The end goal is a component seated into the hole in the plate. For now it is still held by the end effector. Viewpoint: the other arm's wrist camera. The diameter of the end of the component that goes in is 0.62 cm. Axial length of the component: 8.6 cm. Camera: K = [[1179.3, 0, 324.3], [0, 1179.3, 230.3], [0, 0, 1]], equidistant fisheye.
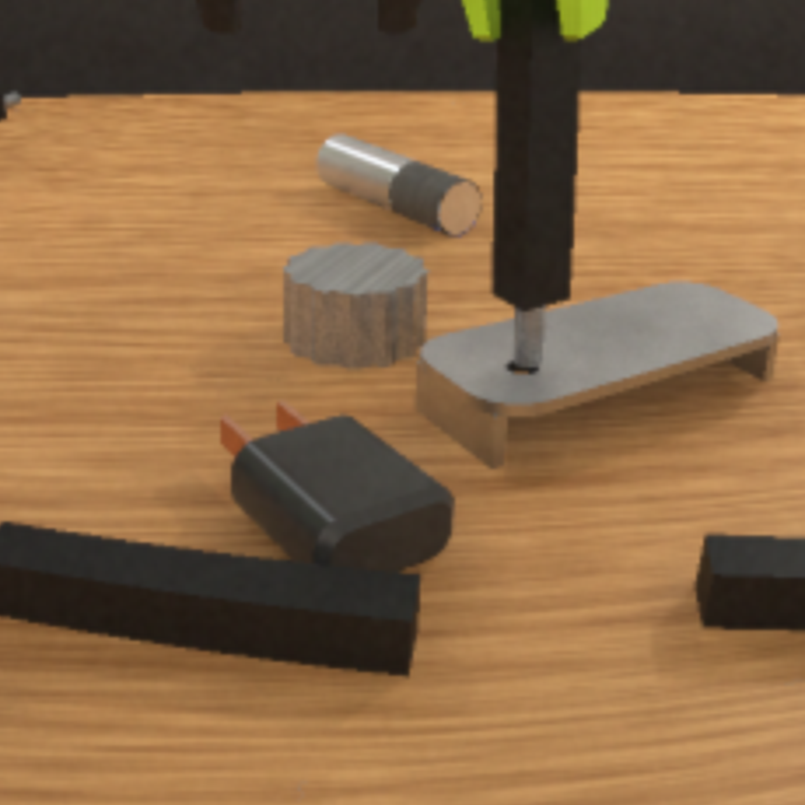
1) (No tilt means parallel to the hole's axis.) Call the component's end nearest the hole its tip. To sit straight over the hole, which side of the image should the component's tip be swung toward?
Left
